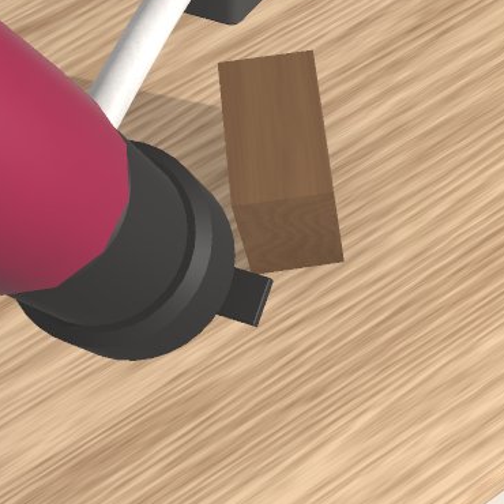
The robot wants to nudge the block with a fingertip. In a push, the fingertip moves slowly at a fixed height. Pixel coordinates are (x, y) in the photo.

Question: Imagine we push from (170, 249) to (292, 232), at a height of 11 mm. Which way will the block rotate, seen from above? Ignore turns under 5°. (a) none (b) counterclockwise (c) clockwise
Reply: b
